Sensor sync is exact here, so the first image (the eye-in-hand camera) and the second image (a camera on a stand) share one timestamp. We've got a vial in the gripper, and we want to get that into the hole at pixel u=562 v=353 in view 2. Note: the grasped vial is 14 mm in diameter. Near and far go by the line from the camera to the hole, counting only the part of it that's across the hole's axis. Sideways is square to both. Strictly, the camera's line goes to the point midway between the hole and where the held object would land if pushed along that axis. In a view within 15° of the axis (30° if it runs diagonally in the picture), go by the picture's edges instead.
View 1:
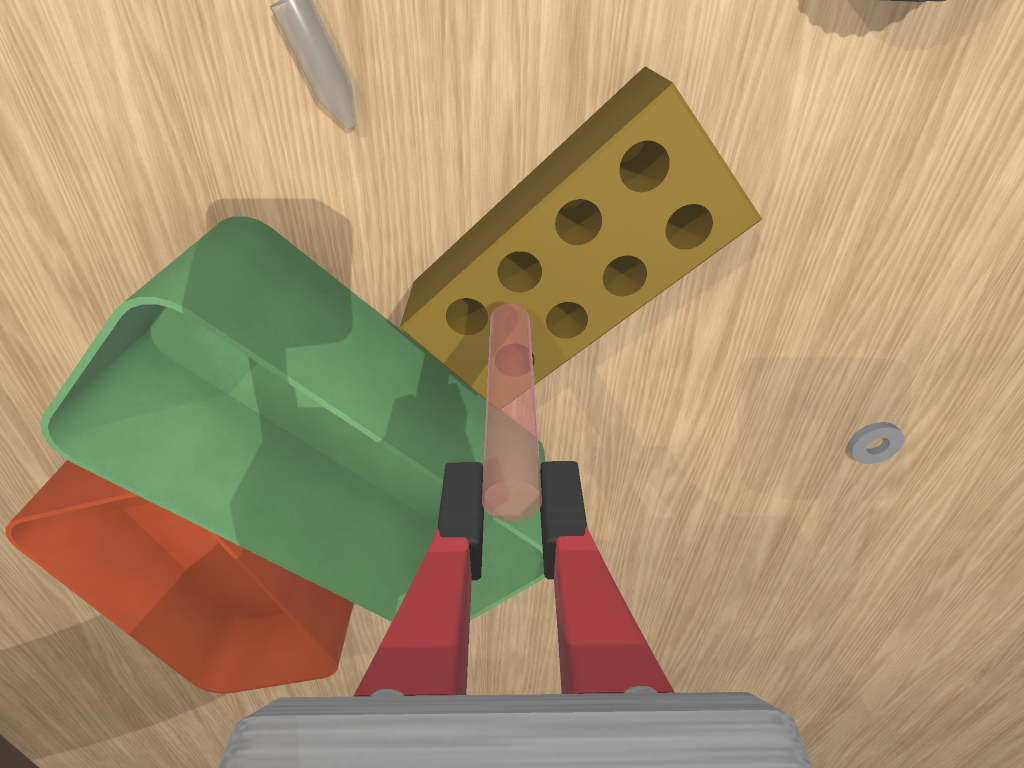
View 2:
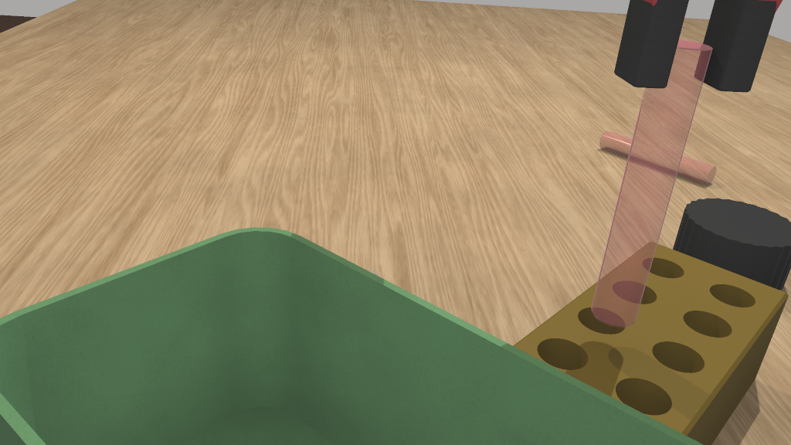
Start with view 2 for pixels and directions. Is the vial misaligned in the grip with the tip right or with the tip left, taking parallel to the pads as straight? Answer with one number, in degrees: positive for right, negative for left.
0
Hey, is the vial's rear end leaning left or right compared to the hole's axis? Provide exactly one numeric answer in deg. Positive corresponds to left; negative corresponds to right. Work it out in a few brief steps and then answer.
Tip at (612, 315)
50 mm back along its center line: (650, 171)
If it were straight, that would be at (650, 171)
The difference has a component of 0.0 px left
At about 3.69 px/mm, that's 0.0 / 3.69 = 0.0 mm
Its rear end leans asin(0.0 / 50) = 0° that way
Answer: 0
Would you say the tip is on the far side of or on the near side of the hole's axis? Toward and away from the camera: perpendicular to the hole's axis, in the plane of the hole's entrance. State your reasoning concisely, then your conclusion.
View 2: tip at (612, 315), hole at (562, 353)
View 1: tip at (510, 319), hole at (467, 317)
Let g be the gap along the axis, d the offset away from view 2's camera, and s the offset to the right in view 2
s ≈ 12.1 mm
In view 2 it looks 15.8 mm out along the axis: 0.82 g + 0.58 d - 0.02 s = 15.8
In view 1 it looks -1.3 mm out along the axis: 0.49 g - 0.83 d + 0.28 s = -1.3
Solving: g = 11.0 mm, d = 12.1 mm
Answer: far side
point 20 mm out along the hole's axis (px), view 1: (463, 344)
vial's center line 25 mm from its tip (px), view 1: (510, 357)
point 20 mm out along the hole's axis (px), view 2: (574, 301)
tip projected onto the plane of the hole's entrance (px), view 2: (605, 343)
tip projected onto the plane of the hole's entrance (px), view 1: (509, 304)
